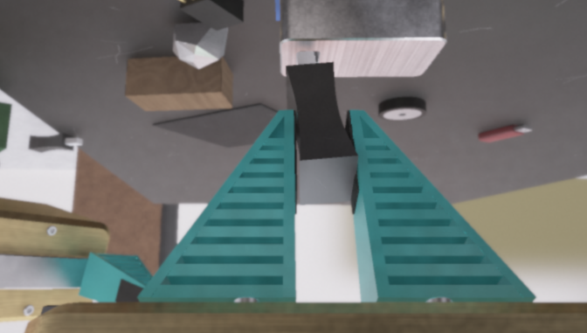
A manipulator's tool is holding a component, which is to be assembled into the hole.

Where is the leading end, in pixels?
(304, 62)
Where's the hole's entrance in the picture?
(308, 57)
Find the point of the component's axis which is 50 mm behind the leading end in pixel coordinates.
(327, 180)
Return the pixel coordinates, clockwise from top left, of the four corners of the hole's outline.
(298, 51), (319, 51), (317, 63), (297, 63)
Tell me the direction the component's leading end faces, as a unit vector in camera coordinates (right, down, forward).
[-0.09, -0.73, 0.68]
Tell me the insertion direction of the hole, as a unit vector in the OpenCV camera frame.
[-0.01, -0.98, 0.22]
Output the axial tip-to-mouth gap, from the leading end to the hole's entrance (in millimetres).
3.0 mm
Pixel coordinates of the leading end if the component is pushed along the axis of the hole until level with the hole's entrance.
(304, 53)
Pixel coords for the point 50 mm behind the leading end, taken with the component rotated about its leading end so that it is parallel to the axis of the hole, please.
(307, 215)
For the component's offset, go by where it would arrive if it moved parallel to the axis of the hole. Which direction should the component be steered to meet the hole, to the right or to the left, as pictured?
It should be steered to the right.
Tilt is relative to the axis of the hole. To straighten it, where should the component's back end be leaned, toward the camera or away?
It should be leaned away from the camera.
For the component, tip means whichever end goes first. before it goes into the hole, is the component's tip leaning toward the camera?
no
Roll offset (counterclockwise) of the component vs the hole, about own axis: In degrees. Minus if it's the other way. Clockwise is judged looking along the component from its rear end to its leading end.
0
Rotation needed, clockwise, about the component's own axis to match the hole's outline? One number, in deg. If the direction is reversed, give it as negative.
0
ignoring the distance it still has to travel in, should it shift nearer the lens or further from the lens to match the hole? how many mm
further from the lens, 3.4 mm
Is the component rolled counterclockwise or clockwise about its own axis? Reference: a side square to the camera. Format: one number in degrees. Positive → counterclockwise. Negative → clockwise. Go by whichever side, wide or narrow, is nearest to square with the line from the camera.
-9
